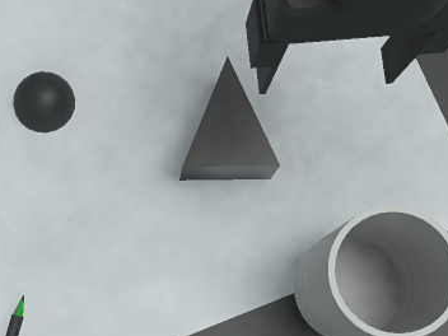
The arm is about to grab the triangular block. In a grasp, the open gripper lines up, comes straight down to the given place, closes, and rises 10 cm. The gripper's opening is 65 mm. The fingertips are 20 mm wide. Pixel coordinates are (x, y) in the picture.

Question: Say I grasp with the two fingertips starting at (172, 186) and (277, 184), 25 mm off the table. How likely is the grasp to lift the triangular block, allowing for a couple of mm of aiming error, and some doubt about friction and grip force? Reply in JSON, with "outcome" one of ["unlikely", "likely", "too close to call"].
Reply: {"outcome": "too close to call"}
